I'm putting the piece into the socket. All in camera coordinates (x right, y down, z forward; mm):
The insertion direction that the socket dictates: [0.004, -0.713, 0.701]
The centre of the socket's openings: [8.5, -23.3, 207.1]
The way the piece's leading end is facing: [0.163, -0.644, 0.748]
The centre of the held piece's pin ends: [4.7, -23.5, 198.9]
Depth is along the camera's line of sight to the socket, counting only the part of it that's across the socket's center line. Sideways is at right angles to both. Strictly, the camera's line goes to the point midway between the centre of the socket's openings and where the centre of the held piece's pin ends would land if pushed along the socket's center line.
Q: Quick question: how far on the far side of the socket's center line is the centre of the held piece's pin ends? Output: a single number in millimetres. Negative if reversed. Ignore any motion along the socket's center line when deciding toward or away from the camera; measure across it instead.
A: -6.1
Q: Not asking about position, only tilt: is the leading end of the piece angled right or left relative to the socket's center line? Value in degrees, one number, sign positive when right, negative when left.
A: 9
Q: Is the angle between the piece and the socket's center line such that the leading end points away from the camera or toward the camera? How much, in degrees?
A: away, 5°
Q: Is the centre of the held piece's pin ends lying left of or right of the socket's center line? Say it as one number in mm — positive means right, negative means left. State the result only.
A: -3.6
